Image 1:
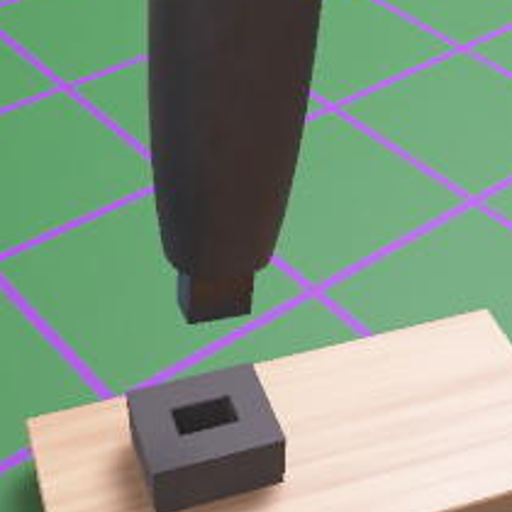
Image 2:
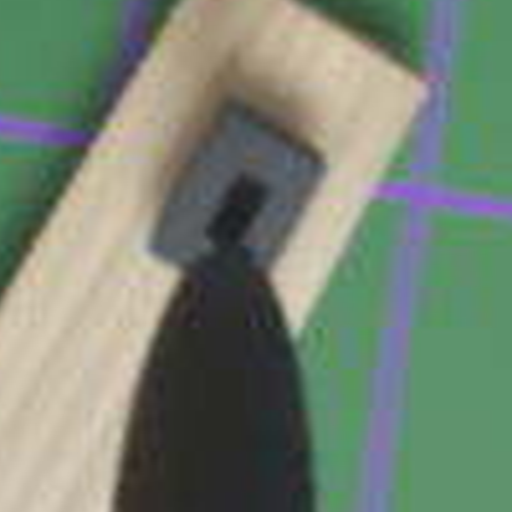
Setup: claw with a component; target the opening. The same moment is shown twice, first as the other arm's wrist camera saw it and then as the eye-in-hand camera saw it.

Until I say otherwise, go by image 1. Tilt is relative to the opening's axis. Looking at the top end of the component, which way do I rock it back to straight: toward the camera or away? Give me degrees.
Toward the camera, 6°
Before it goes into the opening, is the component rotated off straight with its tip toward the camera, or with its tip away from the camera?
It's rotated with its tip toward the camera.
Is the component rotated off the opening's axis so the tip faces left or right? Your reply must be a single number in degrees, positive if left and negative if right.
4
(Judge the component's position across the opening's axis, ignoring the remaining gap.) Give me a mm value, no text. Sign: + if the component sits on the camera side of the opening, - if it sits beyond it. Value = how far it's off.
0.9
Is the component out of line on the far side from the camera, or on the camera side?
On the camera side, 0.9 mm.
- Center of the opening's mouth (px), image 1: (204, 415)
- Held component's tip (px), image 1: (213, 309)
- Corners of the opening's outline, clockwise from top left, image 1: (170, 410), (228, 395), (238, 420), (179, 435)
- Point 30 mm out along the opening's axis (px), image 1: (199, 291)
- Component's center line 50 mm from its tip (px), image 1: (235, 1)
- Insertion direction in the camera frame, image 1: [-0.03, 0.72, 0.69]
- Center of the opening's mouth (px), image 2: (237, 211)
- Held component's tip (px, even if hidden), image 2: (219, 274)
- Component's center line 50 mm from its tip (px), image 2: (212, 508)
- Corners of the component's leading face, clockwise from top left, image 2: (220, 232), (254, 250), (219, 317), (184, 299)
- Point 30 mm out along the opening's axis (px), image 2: (234, 275)
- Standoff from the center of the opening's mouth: 26.7 mm
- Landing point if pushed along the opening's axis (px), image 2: (224, 217)
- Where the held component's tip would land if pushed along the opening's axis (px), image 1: (216, 418)
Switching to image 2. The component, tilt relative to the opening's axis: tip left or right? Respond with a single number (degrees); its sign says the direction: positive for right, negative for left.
-1
